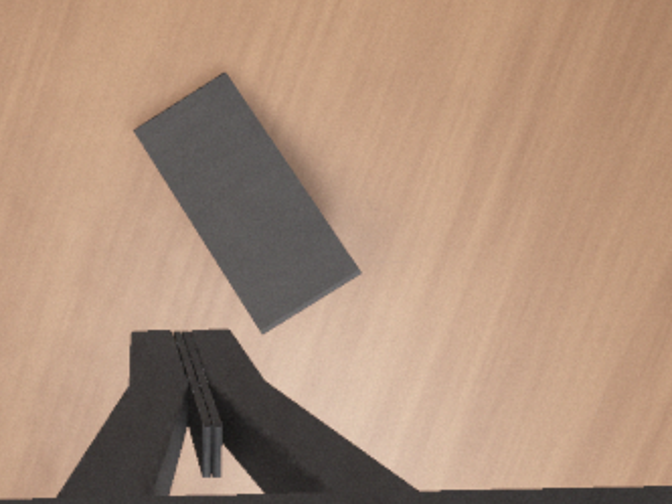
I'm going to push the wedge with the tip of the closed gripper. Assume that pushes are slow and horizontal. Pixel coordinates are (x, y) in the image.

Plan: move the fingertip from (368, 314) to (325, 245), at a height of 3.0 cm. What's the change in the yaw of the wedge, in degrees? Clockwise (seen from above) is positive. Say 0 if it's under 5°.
-11
